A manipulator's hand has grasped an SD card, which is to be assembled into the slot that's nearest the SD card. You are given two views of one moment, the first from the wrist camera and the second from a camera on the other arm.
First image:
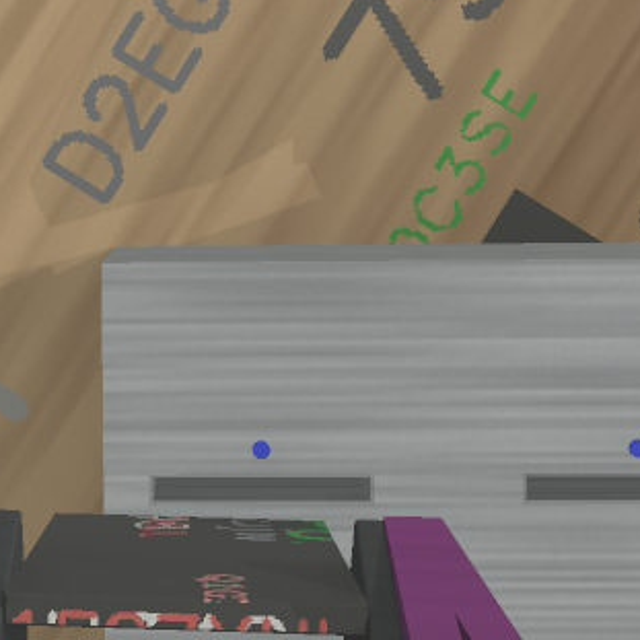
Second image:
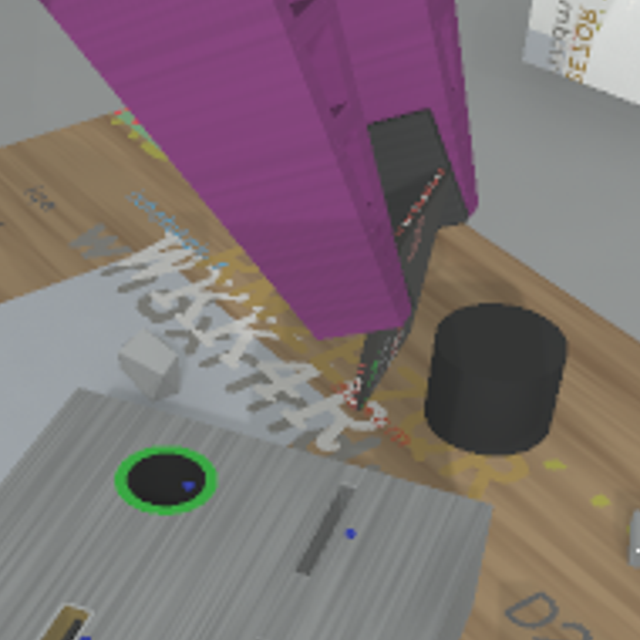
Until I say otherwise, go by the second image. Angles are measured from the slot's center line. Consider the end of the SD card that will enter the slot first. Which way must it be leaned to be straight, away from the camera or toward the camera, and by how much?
Toward the camera, 1.5°
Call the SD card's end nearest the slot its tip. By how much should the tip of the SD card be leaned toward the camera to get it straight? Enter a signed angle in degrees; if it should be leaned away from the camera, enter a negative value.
1.5°
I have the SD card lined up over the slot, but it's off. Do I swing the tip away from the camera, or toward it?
Toward the camera.
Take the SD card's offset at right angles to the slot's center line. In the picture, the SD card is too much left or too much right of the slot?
Too much right
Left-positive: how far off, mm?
-6.3 mm
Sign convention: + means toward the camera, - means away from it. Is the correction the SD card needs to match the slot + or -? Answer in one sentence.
The correction is +.
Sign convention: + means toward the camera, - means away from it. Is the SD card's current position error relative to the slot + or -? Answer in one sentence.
The error is -.
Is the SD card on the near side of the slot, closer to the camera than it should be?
No
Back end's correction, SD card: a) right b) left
b
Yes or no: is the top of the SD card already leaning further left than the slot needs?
no
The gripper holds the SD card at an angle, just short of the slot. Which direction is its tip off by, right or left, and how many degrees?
Left, 5.5 degrees
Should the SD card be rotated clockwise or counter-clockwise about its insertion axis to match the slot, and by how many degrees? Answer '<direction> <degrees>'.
counter-clockwise 1.8
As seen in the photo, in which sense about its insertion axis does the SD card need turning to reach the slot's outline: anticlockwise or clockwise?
anticlockwise
